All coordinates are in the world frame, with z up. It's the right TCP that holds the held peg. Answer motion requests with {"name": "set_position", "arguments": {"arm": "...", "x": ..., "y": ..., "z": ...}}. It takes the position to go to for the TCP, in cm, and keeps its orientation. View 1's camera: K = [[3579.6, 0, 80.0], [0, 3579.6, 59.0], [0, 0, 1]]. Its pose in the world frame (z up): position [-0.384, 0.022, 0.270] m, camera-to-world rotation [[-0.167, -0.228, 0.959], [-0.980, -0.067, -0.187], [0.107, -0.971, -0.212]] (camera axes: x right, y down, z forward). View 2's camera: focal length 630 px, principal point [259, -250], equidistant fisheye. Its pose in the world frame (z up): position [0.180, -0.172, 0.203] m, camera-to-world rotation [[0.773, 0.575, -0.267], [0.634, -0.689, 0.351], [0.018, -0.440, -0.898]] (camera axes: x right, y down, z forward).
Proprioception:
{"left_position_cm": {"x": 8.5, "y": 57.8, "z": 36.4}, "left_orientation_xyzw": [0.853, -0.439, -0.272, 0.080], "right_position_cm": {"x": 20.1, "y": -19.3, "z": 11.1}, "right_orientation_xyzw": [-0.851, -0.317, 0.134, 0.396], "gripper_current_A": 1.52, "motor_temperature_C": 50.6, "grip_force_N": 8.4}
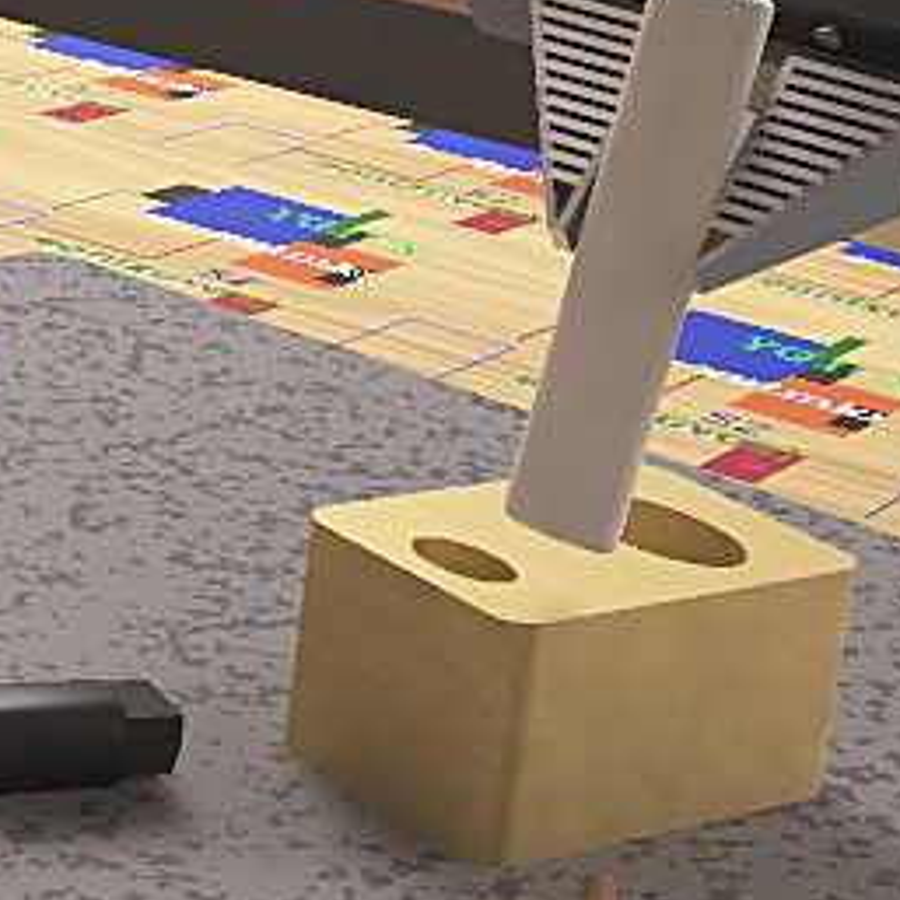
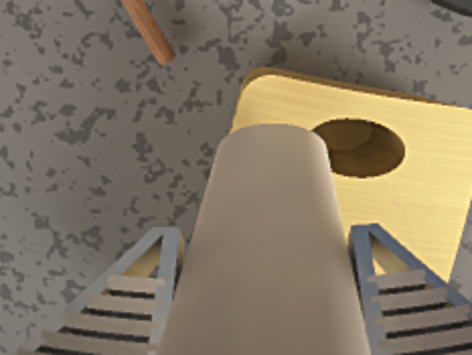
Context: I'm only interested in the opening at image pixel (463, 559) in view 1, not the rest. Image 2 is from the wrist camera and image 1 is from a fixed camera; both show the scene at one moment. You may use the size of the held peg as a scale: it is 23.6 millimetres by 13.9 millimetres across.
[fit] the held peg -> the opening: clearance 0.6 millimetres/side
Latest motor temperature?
50.6 C
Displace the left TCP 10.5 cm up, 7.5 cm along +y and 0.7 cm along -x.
{"name": "set_position", "arguments": {"arm": "left", "x": 7.8, "y": 65.3, "z": 46.9}}
